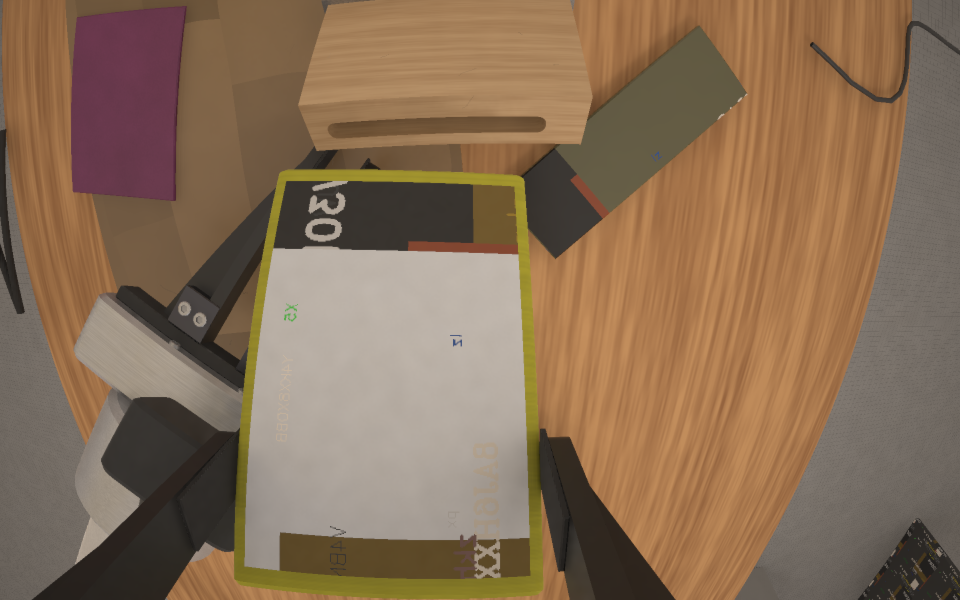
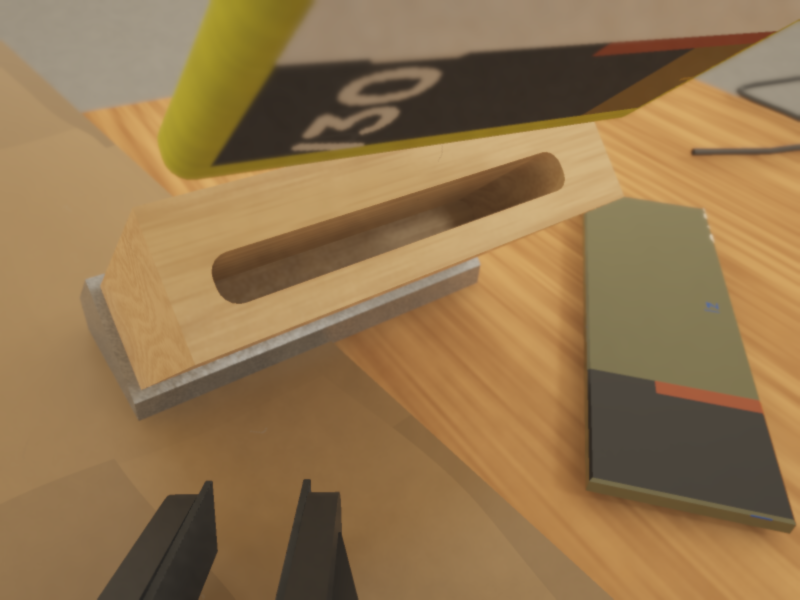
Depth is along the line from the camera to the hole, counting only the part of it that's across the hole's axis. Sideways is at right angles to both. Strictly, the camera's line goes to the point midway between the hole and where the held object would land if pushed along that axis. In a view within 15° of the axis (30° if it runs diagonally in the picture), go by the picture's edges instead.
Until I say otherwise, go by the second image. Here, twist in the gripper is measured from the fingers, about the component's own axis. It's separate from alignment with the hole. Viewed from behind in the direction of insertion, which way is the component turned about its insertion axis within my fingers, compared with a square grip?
Clockwise
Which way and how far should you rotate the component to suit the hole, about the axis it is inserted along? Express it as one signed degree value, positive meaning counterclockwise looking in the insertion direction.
+6°
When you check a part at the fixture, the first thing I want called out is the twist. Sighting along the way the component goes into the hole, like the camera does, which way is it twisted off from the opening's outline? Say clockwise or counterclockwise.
clockwise
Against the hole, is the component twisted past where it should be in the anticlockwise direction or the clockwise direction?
clockwise
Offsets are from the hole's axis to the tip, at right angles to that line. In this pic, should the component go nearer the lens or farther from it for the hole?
Farther
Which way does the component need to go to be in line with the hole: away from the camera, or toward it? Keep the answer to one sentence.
It needs to go away from the camera.
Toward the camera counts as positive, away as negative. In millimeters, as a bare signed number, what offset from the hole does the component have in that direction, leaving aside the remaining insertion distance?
6
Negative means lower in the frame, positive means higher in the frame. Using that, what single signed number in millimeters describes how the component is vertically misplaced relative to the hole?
+10 mm
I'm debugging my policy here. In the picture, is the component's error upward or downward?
Upward
